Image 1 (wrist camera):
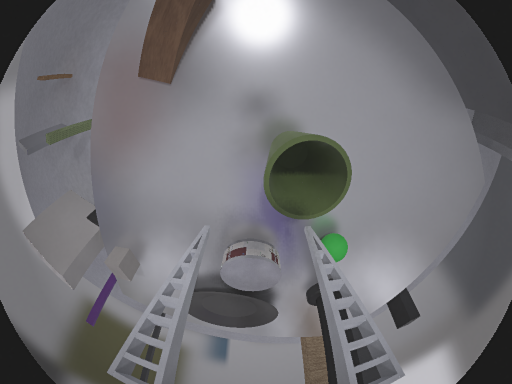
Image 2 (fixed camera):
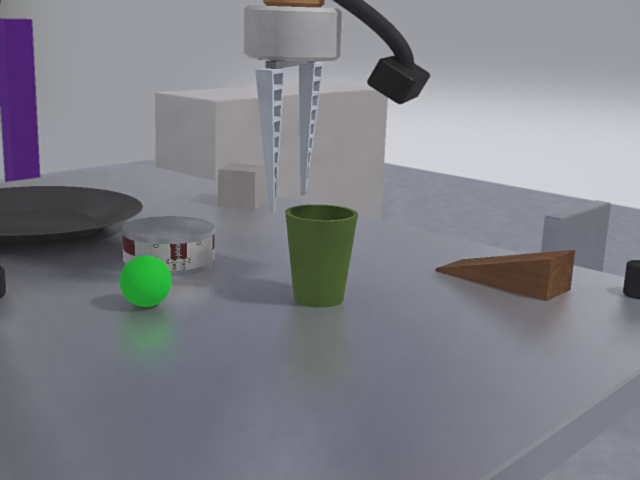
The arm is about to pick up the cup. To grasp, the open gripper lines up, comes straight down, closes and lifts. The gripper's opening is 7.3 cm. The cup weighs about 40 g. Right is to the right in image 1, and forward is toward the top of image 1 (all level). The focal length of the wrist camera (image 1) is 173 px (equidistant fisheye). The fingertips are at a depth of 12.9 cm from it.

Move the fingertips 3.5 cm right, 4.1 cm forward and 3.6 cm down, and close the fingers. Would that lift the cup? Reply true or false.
true

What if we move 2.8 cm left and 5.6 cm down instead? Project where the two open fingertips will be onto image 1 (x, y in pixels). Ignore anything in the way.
[197, 193] and [265, 193]

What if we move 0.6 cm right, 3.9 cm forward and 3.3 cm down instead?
[221, 165] and [308, 166]

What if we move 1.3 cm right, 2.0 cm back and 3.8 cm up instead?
[222, 284] and [326, 281]

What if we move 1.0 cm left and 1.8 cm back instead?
[203, 243] and [289, 245]

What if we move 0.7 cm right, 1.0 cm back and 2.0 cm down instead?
[224, 222] and [304, 222]
